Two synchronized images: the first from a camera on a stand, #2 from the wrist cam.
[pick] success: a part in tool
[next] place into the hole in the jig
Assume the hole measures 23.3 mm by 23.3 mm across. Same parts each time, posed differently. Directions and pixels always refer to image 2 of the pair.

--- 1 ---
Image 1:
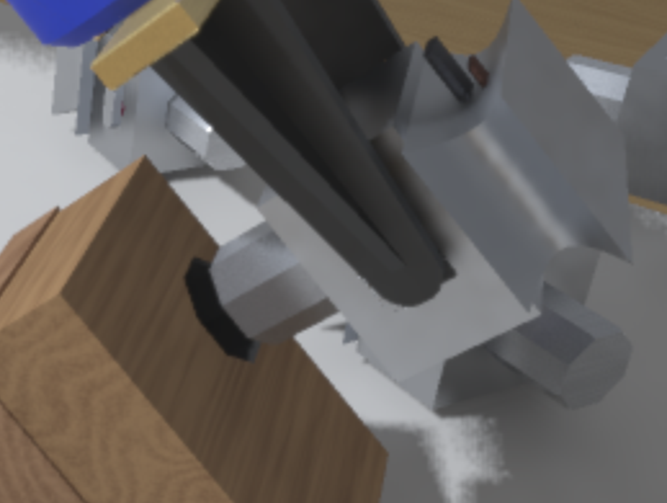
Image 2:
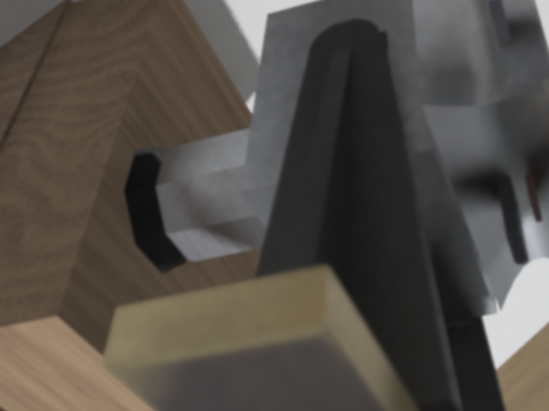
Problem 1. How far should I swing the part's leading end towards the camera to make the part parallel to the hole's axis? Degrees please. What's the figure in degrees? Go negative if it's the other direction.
0.0
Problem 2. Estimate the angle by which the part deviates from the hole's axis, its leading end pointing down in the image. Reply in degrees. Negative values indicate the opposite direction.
0.0
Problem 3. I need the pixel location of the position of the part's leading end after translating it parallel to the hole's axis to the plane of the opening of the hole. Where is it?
(161, 208)
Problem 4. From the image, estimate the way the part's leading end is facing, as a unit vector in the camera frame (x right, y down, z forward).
[-0.95, 0.23, 0.20]
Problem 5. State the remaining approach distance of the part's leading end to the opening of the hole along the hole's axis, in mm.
5.6 mm

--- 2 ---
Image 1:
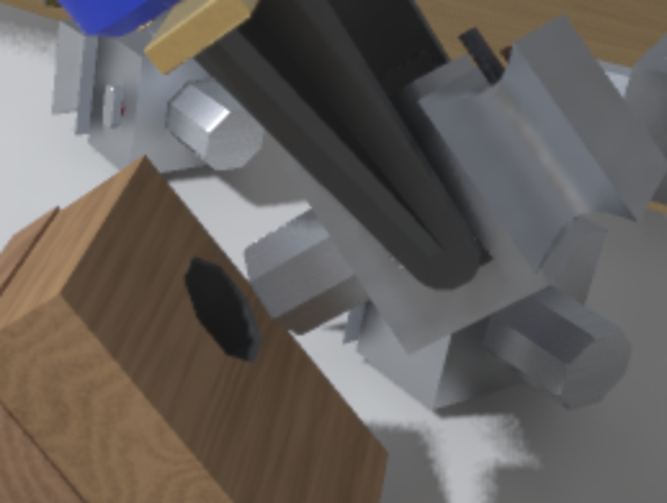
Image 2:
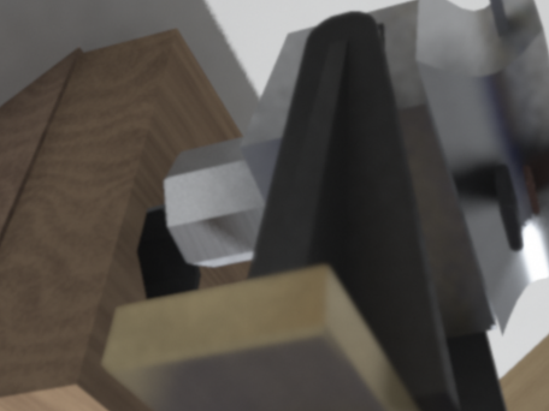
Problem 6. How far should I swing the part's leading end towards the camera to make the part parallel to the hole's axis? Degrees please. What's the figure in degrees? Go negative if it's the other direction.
0.7
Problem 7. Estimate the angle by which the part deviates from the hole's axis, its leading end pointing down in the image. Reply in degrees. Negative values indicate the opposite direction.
0.4
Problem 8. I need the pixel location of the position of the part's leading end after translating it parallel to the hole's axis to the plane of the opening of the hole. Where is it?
(154, 218)
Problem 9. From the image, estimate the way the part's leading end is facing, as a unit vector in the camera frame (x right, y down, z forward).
[-0.95, 0.23, 0.20]
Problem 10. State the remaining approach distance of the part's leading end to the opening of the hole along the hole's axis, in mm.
8.6 mm
